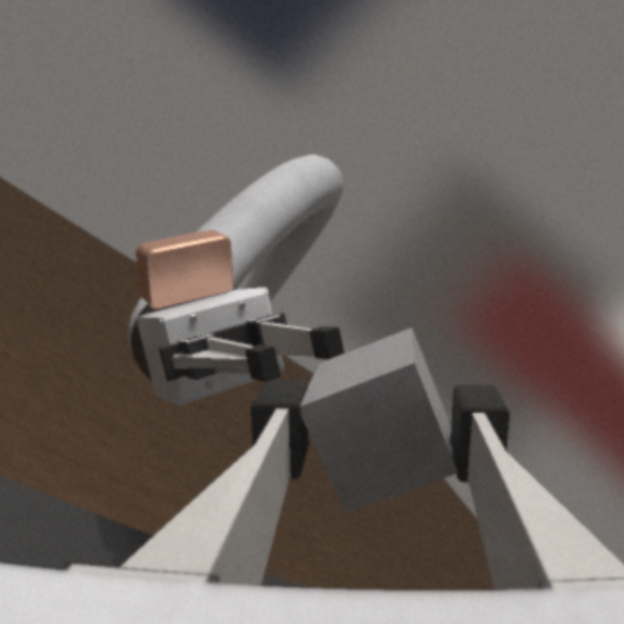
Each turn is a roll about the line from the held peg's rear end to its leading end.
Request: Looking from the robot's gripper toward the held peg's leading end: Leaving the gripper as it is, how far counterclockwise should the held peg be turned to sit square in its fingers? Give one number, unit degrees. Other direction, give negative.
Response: -23
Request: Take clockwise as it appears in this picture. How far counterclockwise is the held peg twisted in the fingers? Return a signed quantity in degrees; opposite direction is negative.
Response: +23
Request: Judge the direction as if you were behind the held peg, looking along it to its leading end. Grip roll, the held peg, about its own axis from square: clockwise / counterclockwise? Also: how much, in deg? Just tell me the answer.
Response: 23 degrees counterclockwise
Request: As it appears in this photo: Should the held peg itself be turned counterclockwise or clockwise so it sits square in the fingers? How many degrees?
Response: 23 degrees clockwise
